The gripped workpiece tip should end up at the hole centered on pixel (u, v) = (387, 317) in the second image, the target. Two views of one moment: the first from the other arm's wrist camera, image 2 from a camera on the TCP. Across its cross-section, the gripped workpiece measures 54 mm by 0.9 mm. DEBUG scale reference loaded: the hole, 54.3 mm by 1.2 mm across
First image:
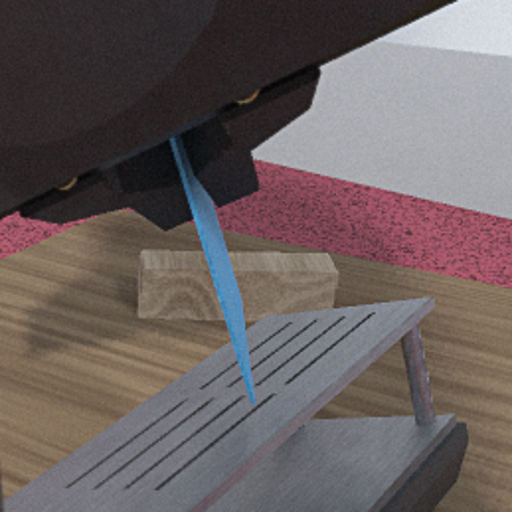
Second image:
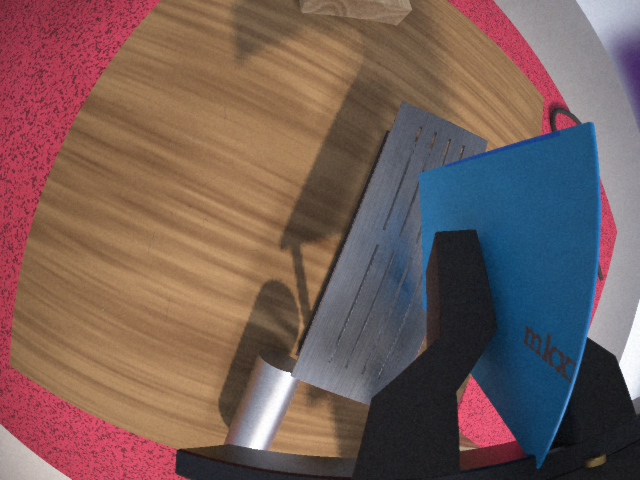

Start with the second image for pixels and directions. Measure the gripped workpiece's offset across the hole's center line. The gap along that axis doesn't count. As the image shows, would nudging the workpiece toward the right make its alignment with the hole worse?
Yes

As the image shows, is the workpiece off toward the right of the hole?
Yes

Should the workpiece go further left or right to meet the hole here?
left

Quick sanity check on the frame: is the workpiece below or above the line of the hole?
Above

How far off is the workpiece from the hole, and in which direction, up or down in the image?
30.3 mm up

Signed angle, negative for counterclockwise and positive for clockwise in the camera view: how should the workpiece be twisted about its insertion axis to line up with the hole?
27°

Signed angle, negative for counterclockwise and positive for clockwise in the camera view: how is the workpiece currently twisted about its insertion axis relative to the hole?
-27°

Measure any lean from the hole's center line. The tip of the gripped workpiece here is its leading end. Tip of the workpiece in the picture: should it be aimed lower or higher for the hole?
lower
